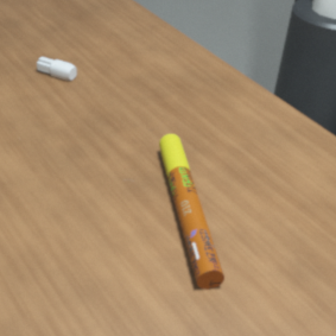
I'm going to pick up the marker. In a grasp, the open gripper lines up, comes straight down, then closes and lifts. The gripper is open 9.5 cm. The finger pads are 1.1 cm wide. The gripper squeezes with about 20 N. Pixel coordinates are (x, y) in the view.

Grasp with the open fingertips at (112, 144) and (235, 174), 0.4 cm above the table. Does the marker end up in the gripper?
Yes
